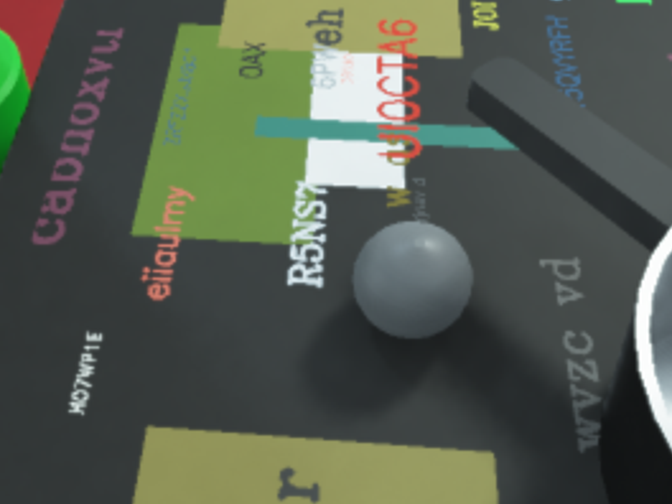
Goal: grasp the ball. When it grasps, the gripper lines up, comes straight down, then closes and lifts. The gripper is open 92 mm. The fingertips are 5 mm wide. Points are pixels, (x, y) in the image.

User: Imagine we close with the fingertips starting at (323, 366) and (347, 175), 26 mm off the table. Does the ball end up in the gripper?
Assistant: No.
